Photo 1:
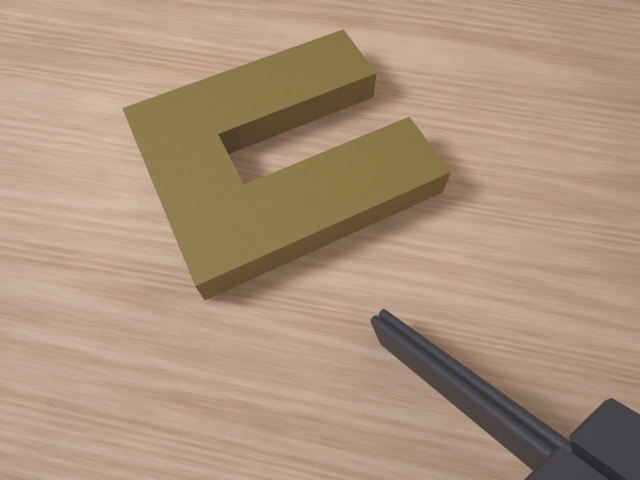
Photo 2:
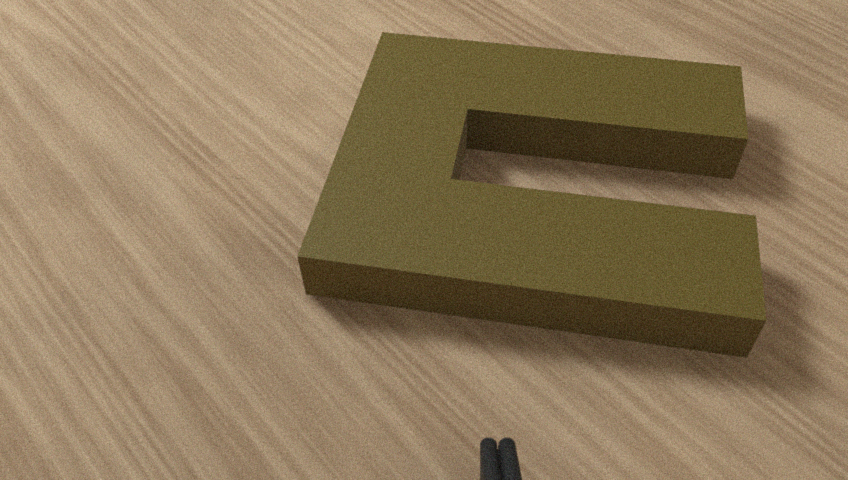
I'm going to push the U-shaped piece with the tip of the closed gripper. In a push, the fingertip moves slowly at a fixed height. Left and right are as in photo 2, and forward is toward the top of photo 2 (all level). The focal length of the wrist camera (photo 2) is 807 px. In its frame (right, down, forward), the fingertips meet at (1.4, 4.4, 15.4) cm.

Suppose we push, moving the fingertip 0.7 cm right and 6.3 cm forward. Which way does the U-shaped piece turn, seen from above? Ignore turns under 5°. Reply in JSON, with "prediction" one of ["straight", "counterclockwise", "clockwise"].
{"prediction": "straight"}
